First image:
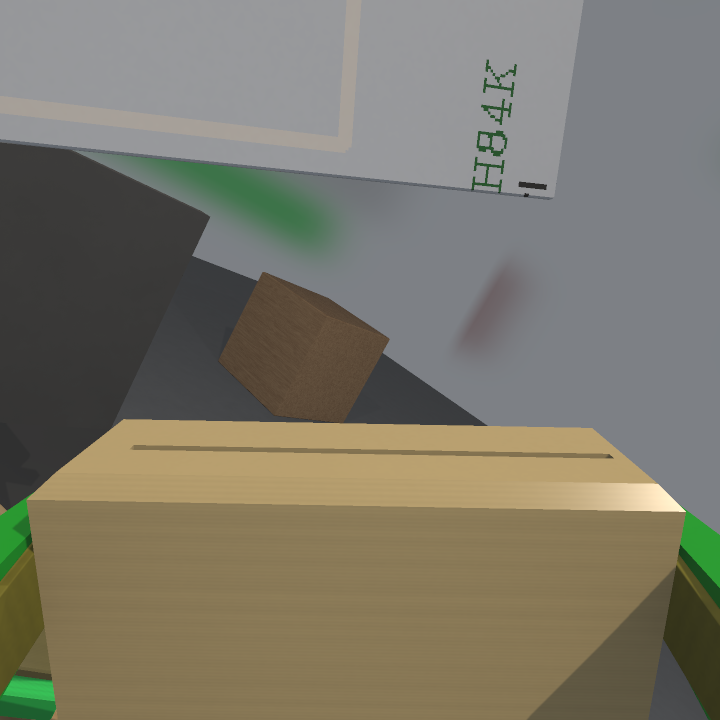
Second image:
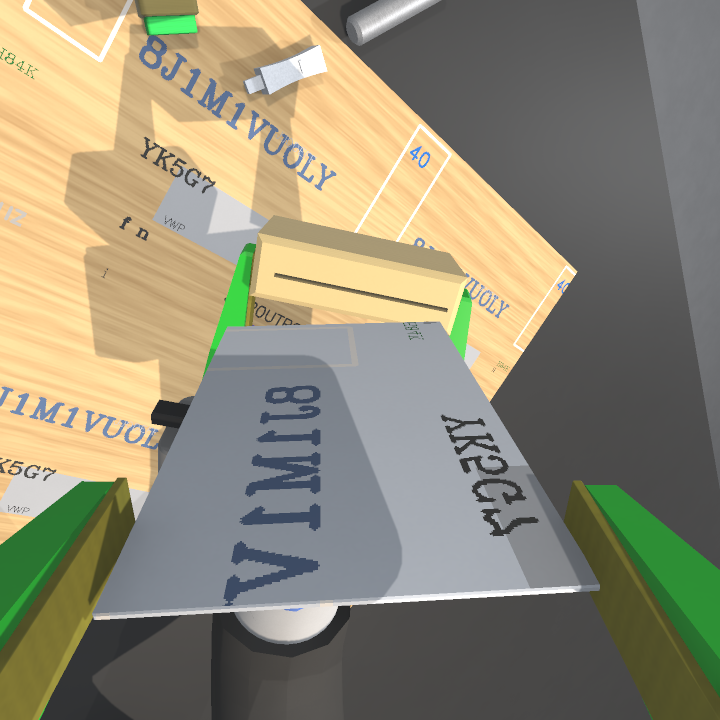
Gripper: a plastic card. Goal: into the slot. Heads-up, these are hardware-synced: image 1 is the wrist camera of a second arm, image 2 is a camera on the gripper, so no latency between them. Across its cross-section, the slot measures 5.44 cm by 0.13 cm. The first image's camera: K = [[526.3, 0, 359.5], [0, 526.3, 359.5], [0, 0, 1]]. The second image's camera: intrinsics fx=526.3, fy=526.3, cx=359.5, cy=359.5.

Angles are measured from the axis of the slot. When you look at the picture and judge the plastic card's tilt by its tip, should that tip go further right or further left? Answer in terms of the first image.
The tip should go further right.

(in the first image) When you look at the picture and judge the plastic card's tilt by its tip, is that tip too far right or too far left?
The tip is too far left.

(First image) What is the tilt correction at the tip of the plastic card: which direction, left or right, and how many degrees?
Right, 3.3°

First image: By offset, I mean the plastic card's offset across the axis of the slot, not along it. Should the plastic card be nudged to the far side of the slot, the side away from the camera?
Yes

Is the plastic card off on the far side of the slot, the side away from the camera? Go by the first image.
No

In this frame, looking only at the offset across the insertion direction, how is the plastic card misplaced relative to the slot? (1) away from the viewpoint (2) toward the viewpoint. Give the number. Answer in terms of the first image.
2

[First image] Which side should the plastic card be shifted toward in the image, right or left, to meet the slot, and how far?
Right, 7 mm

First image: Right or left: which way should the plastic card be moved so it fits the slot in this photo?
right

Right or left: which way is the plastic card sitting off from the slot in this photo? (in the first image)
left
